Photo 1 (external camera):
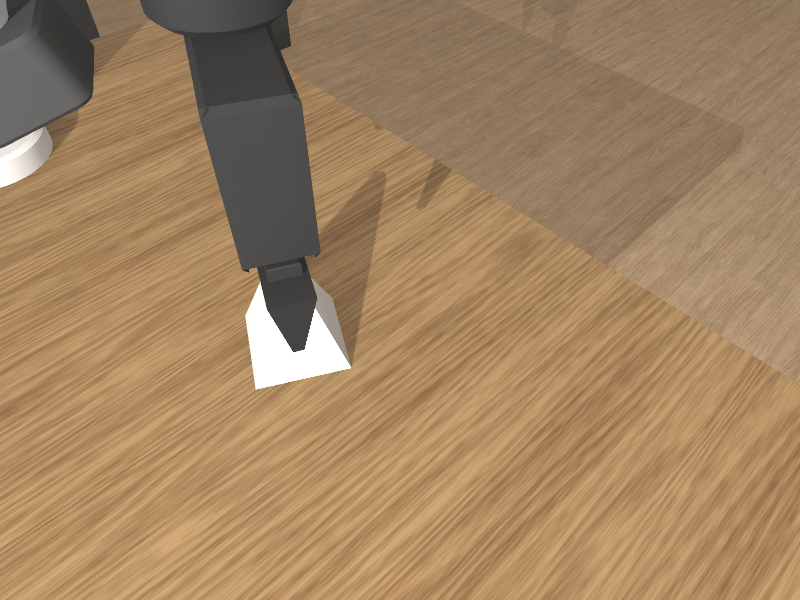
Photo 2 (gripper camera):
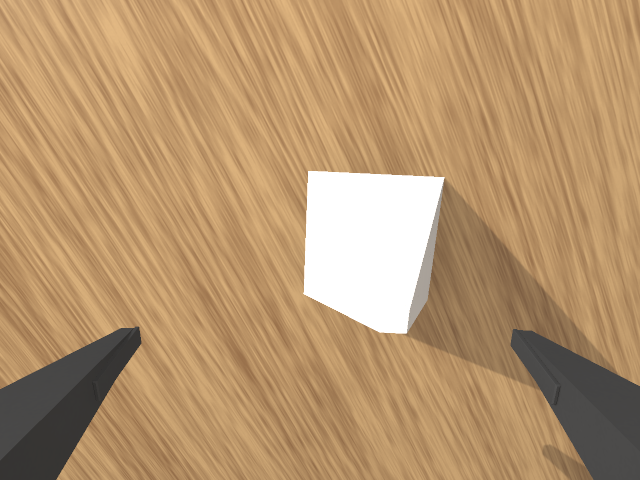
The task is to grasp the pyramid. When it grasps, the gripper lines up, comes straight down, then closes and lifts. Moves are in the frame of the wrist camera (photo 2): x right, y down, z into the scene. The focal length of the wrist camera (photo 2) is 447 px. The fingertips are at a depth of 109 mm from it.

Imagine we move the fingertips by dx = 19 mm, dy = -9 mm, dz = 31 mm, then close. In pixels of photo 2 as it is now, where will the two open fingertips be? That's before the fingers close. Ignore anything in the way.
(240, 286) and (528, 287)

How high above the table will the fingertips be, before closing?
49 mm

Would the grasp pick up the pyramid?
Yes

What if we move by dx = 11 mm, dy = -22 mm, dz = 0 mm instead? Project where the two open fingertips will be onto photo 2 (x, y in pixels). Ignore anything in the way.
(185, 242) and (556, 244)

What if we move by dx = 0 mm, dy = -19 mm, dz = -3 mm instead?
(135, 258) and (517, 259)

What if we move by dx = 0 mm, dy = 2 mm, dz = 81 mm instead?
(217, 298) and (429, 299)
